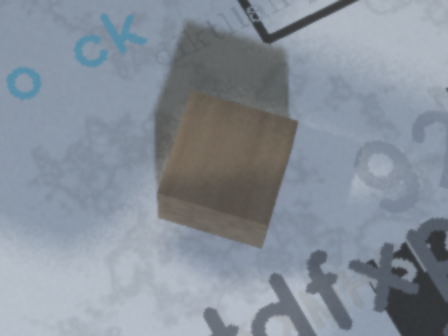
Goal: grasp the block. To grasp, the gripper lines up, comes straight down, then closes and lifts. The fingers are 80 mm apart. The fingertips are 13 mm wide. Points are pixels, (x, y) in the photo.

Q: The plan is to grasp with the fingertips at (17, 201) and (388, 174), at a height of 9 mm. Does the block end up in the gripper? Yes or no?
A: Yes
